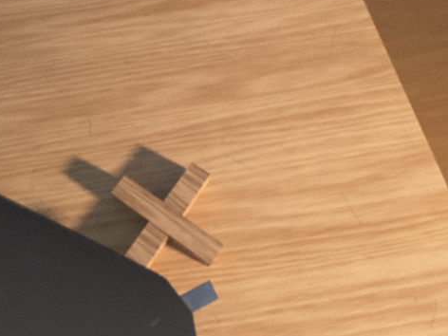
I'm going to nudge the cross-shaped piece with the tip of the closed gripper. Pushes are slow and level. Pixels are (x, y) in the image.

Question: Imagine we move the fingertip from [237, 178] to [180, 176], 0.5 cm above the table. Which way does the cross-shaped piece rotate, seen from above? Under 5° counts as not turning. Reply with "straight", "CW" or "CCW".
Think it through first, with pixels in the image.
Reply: In the image, it goes mostly left.
The center of mass is at [166, 220].
The push's line passes above the center of mass.
Pushing left, above the center of mass, turns it counterclockwise.
Answer: CCW
